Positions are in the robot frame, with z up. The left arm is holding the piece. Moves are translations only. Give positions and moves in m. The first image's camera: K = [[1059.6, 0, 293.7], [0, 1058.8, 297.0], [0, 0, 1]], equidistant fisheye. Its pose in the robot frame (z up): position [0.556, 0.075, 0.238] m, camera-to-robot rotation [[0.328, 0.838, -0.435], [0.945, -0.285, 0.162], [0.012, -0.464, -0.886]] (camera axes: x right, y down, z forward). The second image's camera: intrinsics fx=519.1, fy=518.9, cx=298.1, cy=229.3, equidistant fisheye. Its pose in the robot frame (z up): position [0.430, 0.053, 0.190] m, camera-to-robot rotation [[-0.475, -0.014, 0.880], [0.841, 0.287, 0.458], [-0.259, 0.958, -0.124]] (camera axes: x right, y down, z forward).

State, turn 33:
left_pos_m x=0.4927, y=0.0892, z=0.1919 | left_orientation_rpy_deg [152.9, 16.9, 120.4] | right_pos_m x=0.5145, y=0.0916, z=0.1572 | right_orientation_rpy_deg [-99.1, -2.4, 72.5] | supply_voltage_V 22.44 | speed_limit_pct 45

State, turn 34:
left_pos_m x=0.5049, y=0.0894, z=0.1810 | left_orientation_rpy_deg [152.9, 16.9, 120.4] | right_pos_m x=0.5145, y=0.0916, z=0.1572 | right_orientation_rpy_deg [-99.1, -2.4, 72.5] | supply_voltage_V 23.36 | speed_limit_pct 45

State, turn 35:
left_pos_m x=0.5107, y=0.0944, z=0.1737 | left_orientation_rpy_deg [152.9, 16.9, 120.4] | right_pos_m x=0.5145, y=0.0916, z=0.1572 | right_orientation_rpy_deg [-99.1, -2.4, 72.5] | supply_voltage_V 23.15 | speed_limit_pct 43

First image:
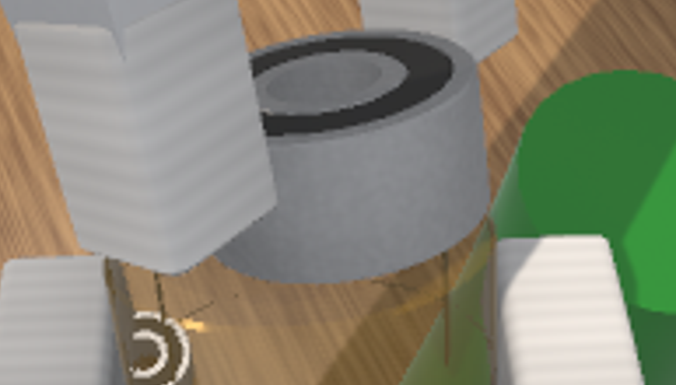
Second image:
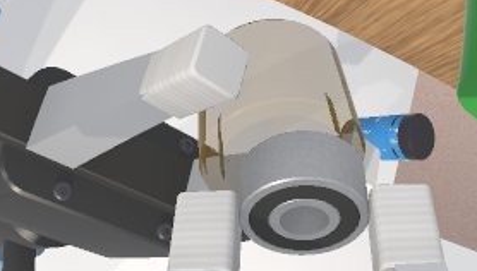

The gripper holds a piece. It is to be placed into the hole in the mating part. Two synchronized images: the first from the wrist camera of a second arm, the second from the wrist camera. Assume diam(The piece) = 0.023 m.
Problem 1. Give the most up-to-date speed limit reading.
43%
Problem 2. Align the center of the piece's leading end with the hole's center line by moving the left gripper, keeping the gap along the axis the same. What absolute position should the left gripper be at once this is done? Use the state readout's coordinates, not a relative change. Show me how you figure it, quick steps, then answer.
Now at x=0.5107, y=0.0944, z=0.1737
Move by x=-0.0002, y=-0.0040, z=0.0003
x: 0.5107 - 0.0002 = 0.5105
y: 0.0944 - 0.0040 = 0.0904
z: 0.1737 + 0.0003 = 0.1740
So: x=0.5105, y=0.0904, z=0.1740
